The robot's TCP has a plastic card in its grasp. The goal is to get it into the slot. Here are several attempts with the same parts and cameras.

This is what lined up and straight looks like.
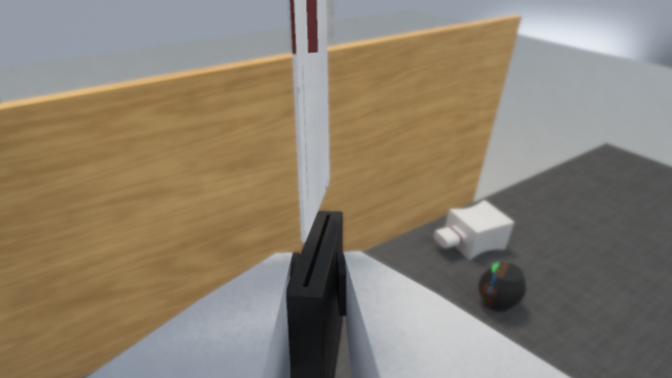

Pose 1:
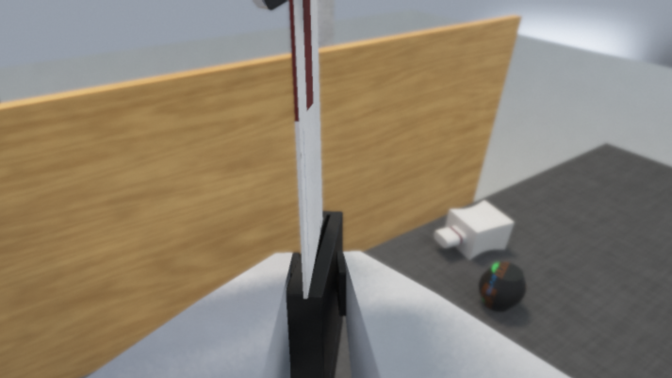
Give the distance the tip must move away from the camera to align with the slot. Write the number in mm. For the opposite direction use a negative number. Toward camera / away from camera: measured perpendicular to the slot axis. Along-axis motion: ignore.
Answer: 6.4
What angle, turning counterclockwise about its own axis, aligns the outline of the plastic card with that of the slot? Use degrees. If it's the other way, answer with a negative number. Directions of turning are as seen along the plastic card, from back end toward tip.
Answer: -3.1
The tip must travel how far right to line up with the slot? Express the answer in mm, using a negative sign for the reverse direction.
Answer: 1.4
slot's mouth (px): (319, 244)

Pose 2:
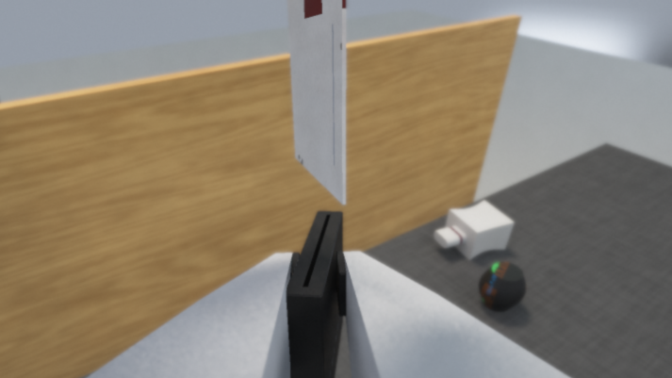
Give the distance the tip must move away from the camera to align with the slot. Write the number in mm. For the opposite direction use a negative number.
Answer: -3.6
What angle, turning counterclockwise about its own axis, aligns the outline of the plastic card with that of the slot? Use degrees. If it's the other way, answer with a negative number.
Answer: -22.6
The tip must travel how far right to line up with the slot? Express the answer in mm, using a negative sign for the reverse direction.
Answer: 0.3
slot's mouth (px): (319, 244)

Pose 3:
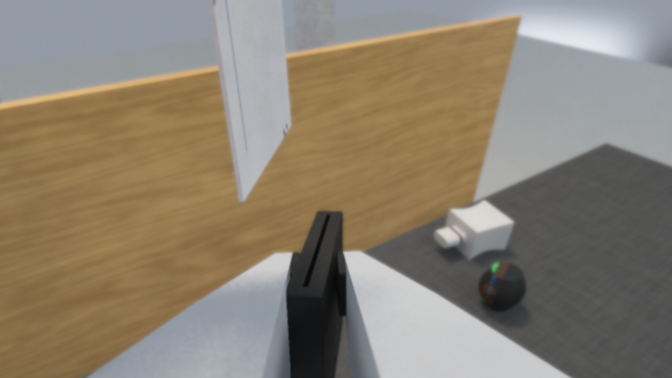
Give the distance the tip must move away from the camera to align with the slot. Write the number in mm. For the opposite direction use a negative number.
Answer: 12.3
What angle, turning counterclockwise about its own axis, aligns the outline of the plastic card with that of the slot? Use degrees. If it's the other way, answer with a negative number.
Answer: -0.1
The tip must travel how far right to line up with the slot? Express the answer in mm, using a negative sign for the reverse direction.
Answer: 12.2
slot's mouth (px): (319, 244)

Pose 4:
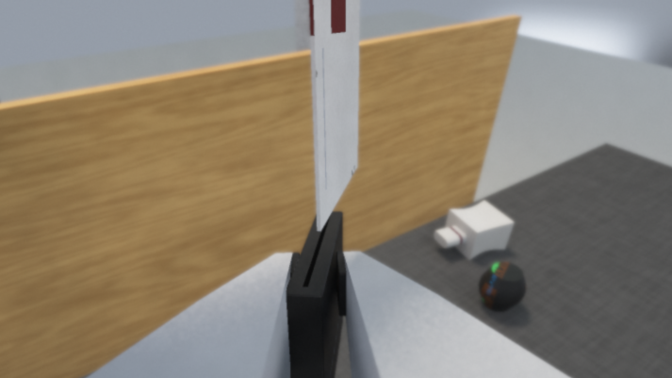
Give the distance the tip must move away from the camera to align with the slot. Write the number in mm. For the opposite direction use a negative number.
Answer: 1.1
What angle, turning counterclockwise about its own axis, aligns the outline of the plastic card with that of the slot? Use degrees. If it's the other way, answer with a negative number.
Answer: 6.3
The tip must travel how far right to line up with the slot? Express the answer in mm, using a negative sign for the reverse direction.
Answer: -6.8
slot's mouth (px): (319, 244)

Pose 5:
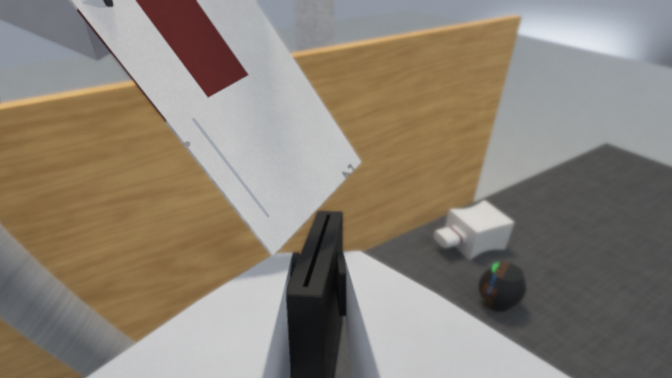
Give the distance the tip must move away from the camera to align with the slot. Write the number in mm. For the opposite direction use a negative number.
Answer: -2.8
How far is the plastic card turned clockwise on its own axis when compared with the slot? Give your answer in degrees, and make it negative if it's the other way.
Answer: 27.6
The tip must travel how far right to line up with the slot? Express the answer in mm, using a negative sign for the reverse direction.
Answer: -1.3
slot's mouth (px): (319, 244)
